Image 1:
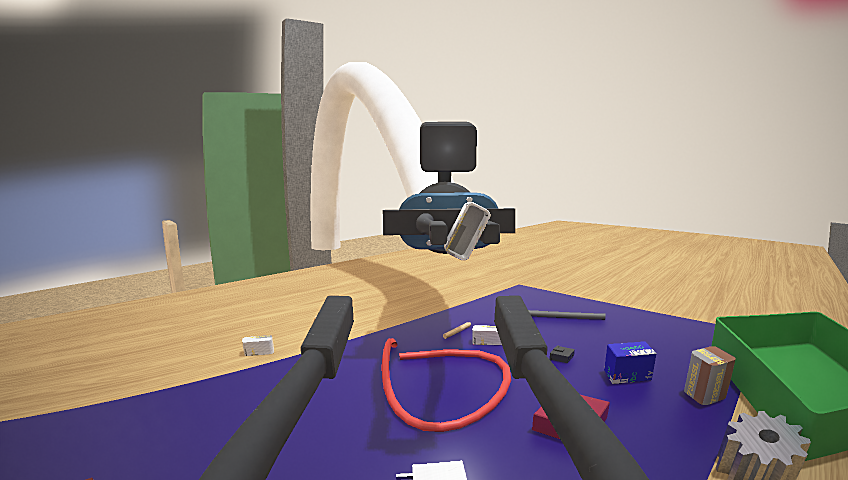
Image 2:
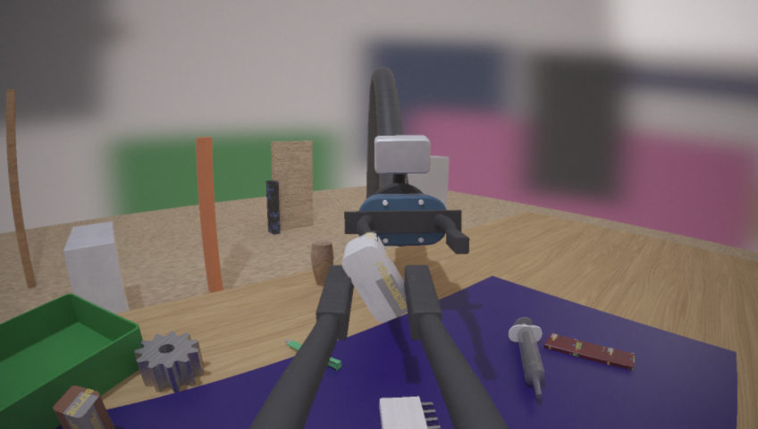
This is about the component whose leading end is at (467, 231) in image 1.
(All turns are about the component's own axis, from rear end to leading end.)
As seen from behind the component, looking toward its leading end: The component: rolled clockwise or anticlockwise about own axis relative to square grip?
Anticlockwise

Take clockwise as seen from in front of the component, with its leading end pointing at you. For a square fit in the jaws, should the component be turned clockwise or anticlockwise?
Anticlockwise

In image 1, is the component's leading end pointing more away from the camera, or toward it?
Toward

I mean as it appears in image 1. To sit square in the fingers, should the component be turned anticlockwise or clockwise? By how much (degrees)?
Anticlockwise, 28°

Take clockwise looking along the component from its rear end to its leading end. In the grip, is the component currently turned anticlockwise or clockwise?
Anticlockwise
